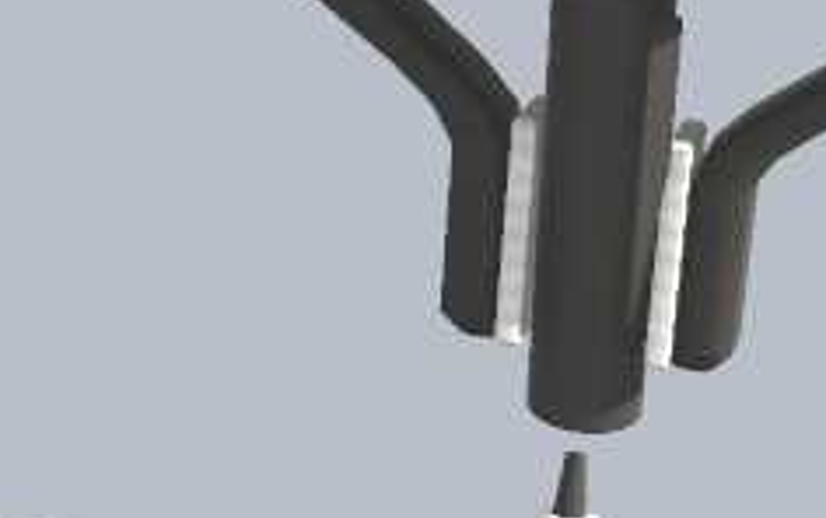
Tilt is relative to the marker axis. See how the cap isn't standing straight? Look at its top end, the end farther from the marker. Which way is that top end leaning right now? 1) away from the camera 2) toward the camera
2
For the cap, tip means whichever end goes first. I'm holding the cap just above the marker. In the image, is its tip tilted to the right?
Yes
